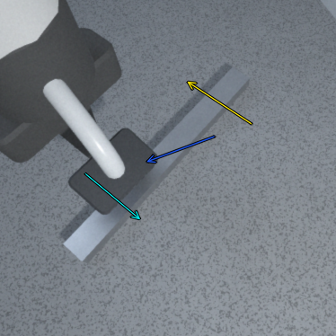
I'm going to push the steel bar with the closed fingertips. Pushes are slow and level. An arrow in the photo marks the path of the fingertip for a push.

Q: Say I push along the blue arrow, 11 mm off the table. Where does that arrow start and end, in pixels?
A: From (214, 136) to (147, 161)

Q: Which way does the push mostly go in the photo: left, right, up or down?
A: left

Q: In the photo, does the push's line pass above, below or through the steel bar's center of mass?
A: Through it

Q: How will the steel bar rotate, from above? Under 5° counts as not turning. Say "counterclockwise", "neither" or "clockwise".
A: neither
